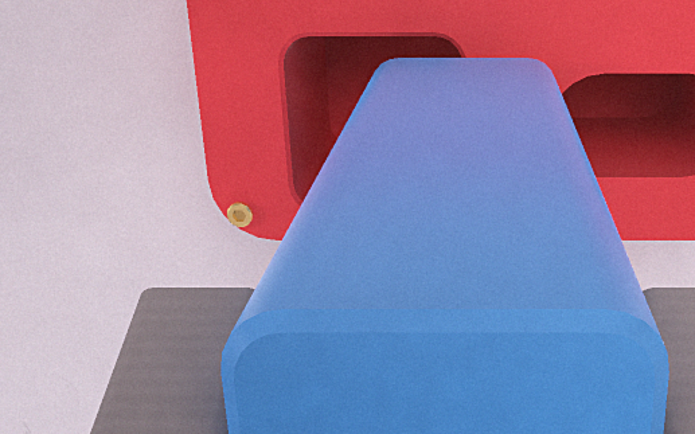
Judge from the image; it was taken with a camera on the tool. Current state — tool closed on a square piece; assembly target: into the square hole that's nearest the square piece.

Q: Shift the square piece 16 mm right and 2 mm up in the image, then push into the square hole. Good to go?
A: Not yet. That move goes the wrong way. Move the square piece 16 mm left and 2 mm up in the image. Then guide it straight in.
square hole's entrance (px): (375, 126)
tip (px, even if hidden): (463, 147)
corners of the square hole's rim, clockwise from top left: (280, 36), (462, 36), (463, 210), (294, 210)
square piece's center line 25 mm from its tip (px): (461, 190)
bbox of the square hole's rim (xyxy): [280, 36, 463, 210]
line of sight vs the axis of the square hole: 15 deg
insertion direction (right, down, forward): [0.00, -0.40, 0.92]
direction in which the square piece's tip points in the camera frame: [0.00, -0.40, 0.92]
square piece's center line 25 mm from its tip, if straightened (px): (462, 190)
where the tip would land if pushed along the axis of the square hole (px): (464, 138)
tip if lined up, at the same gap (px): (371, 135)
